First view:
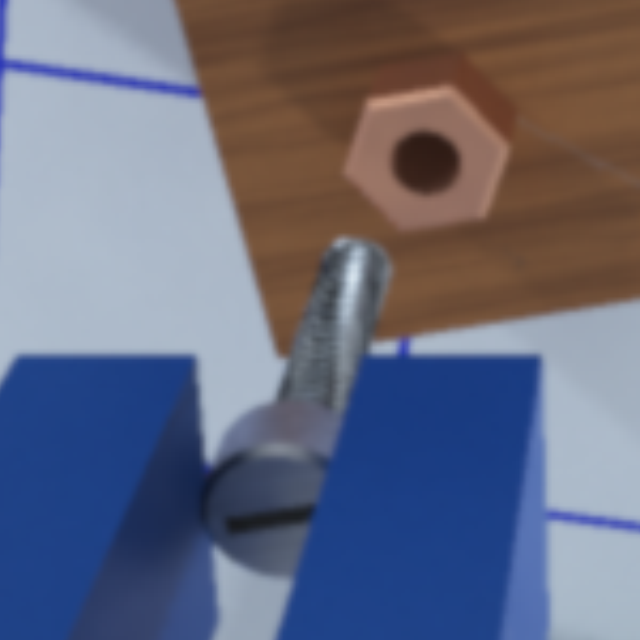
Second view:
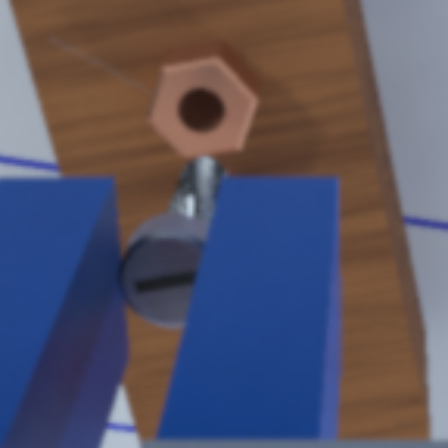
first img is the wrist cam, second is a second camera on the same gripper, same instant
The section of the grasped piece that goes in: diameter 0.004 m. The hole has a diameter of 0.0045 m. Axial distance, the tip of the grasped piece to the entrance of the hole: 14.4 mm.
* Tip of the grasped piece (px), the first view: (356,267)

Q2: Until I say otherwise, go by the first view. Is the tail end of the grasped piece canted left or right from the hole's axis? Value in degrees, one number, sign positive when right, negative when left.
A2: 1

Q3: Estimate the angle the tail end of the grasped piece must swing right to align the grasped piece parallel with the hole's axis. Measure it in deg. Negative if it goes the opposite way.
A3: -1
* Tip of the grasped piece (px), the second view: (204,177)
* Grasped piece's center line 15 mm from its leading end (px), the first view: (306,432)

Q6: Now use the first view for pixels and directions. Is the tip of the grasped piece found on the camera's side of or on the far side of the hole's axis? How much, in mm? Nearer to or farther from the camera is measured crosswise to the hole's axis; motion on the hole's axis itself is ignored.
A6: 0 mm
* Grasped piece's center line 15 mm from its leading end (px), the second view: (182,246)
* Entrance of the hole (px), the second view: (201,110)
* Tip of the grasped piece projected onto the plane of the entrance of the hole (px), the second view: (222,118)
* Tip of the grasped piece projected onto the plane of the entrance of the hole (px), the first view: (394,151)
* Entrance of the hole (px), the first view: (425,163)

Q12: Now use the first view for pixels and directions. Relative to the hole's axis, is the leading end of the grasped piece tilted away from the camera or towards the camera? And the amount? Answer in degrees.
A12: 2° towards

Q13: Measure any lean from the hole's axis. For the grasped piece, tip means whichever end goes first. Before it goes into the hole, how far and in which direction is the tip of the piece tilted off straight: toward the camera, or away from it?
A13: 2° toward the camera
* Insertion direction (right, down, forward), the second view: [0.00, -0.41, 0.91]
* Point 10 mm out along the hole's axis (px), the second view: (188,149)
